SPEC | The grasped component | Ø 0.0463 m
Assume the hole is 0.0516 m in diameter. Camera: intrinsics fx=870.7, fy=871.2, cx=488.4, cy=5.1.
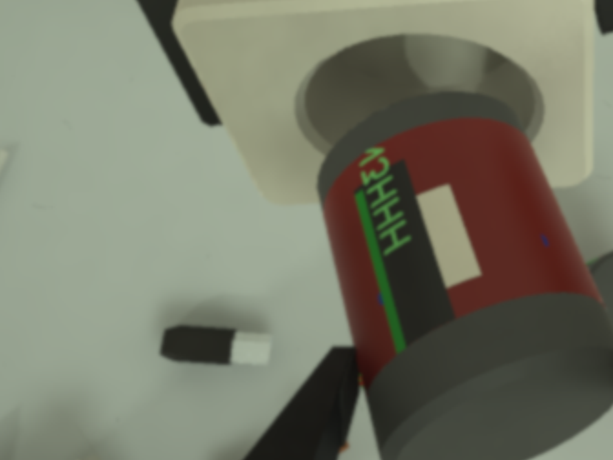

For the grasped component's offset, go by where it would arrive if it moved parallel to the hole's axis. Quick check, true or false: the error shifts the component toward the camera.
False
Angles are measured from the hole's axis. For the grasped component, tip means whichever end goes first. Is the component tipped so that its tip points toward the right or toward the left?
Its tip points toward the left.
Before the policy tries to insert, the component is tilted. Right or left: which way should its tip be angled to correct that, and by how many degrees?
Right, 17 degrees
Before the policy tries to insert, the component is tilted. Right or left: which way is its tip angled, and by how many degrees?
Left, 17 degrees
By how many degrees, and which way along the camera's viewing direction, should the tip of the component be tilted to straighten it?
3° toward the camera
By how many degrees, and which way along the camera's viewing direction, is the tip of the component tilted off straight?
3° away from the camera
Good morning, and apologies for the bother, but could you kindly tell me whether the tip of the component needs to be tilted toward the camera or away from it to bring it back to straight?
Toward
